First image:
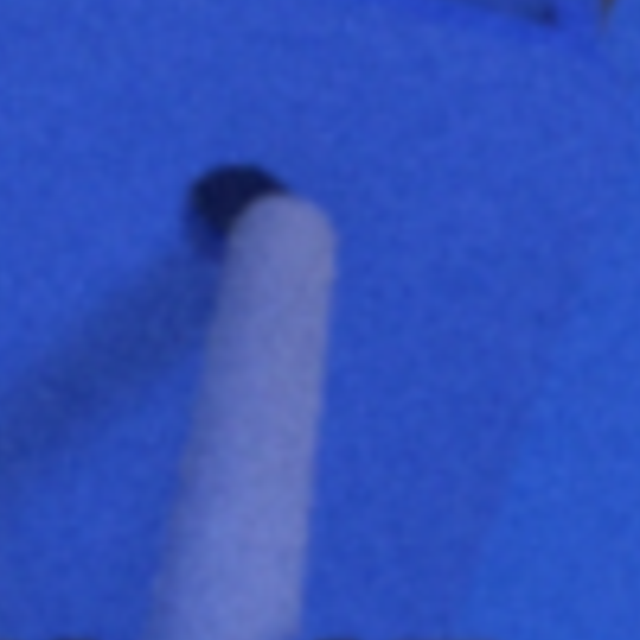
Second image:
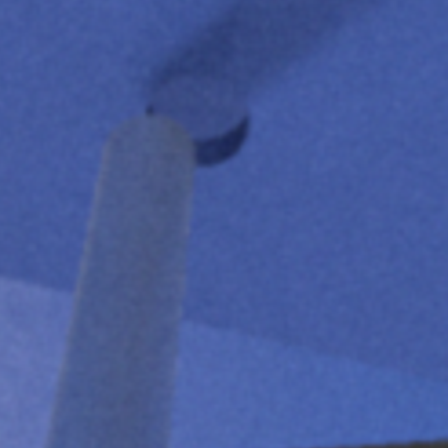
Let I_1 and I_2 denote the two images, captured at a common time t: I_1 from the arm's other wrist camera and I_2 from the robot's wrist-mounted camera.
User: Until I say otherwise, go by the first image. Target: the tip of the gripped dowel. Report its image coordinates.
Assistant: [283, 242]
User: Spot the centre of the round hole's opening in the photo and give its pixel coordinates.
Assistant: [239, 216]
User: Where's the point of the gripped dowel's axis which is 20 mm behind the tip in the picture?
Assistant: [255, 422]
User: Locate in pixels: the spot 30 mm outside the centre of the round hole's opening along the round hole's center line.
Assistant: [180, 494]
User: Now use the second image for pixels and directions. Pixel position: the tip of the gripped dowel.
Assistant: [149, 154]
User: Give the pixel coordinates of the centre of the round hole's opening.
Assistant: [197, 122]
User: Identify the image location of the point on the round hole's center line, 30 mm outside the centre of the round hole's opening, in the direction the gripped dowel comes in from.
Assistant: [173, 384]
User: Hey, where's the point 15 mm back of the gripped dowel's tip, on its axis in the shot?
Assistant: [132, 276]
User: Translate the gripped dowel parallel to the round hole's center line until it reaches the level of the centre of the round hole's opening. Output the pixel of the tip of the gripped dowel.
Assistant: [153, 125]
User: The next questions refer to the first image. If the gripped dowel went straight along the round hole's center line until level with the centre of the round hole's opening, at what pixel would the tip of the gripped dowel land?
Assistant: [287, 212]
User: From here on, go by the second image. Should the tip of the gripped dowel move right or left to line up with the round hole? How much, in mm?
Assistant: 3 mm right
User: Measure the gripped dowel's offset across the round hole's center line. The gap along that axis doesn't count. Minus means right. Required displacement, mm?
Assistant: -3 mm
